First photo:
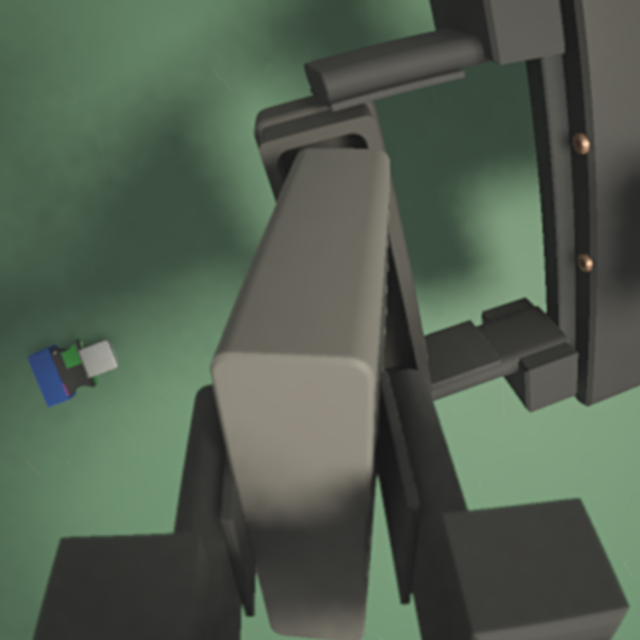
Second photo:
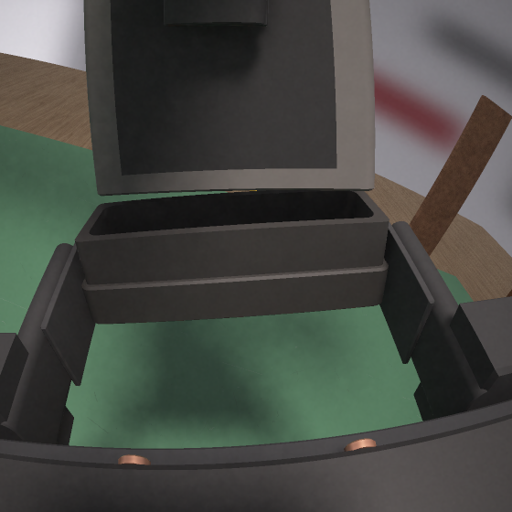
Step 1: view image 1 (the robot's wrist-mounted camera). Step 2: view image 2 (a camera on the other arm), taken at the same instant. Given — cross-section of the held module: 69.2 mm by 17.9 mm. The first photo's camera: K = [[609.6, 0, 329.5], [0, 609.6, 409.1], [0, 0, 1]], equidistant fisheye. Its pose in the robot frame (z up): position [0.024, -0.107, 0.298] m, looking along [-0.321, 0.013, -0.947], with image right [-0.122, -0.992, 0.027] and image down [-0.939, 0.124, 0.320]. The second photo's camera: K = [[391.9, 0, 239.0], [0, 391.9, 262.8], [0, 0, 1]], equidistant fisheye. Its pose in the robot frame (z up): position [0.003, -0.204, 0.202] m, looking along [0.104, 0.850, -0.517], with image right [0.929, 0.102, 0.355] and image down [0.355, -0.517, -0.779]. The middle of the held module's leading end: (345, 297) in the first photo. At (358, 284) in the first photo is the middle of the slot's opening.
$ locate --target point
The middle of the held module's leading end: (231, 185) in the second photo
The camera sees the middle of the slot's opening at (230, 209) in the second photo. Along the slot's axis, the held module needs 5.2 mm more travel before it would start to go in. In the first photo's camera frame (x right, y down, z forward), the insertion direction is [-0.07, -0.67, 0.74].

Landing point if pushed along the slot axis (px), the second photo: (232, 204)
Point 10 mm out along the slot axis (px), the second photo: (228, 171)
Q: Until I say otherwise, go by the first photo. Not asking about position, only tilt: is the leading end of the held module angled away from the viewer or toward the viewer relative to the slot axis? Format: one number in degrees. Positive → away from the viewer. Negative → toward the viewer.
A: -0.2
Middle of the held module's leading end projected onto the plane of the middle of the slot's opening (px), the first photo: (343, 285)
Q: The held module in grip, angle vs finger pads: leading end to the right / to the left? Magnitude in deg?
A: Right, 10.4°
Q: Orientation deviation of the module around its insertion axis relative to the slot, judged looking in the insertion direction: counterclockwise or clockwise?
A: clockwise
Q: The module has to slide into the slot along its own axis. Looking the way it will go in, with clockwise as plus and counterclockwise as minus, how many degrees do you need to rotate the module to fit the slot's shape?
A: -12.7°
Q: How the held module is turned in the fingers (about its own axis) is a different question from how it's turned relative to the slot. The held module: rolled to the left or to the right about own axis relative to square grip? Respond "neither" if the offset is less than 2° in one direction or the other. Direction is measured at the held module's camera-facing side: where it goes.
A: neither
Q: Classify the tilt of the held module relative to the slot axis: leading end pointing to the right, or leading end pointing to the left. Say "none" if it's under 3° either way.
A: Right
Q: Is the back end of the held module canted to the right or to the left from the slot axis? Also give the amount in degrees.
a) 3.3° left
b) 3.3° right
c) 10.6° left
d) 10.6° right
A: c
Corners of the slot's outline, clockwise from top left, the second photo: (105, 206), (354, 190), (377, 217), (86, 236)
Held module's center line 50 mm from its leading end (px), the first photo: (317, 476)
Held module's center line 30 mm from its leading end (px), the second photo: (225, 66)
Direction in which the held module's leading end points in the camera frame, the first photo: [0.11, -0.70, 0.71]
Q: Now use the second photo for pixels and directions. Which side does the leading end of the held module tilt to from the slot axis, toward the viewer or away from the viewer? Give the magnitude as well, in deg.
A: Toward, 10.6°
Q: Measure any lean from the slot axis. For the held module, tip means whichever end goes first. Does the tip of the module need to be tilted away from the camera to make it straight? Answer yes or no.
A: yes
